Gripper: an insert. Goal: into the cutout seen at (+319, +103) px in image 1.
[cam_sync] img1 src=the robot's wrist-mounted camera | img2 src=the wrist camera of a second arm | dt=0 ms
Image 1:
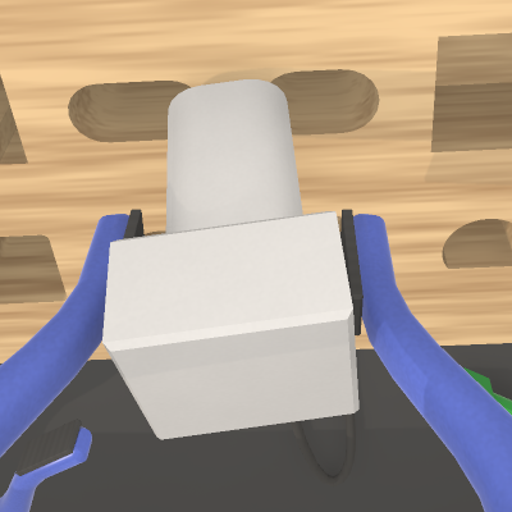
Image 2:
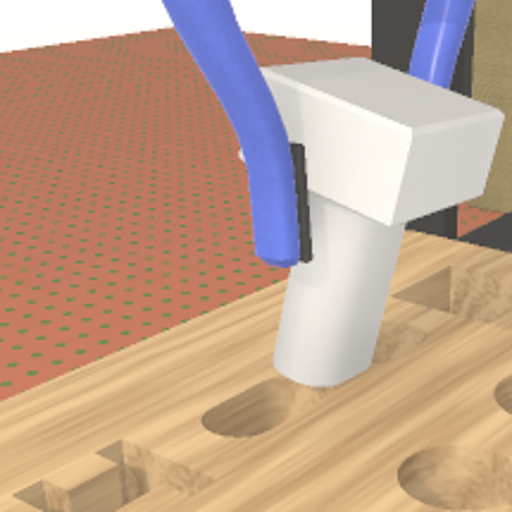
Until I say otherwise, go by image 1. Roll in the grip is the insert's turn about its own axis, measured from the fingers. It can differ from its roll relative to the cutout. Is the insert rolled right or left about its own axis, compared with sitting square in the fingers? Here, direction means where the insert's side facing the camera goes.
Left

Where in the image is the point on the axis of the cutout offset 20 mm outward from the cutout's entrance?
x=324, y=162

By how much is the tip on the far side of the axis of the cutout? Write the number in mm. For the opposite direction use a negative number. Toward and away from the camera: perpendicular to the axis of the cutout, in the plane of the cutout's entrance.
0.4

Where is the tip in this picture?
x=228, y=109

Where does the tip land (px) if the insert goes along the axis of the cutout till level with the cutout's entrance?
x=228, y=103

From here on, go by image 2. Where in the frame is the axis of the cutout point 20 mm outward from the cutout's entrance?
x=380, y=258

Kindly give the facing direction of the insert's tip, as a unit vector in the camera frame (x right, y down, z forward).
[-0.22, 0.86, 0.46]

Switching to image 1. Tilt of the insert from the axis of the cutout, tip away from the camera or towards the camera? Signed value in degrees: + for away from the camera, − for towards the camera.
-11

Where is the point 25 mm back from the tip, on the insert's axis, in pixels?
x=233, y=206

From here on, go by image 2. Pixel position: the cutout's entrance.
x=379, y=342

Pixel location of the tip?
x=322, y=360

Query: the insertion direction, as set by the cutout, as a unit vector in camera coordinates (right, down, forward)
[-0.01, 0.91, 0.42]

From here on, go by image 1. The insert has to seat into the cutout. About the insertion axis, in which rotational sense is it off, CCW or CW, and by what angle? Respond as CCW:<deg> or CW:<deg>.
CCW:3

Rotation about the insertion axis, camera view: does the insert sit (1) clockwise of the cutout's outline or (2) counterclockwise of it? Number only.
2

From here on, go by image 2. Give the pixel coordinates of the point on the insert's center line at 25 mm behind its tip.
x=347, y=254

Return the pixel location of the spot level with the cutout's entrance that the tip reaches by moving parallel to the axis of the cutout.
x=323, y=369

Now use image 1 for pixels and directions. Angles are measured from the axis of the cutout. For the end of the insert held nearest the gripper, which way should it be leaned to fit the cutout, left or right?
left

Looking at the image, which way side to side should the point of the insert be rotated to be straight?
Right

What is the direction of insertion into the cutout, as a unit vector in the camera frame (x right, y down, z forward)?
[0.00, -0.55, 0.84]

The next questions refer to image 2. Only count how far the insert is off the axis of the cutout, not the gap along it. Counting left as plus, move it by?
-12.6 mm

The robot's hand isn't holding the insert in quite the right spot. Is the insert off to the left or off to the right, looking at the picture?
It's off to the left.

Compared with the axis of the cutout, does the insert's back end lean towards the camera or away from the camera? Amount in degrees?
4° towards
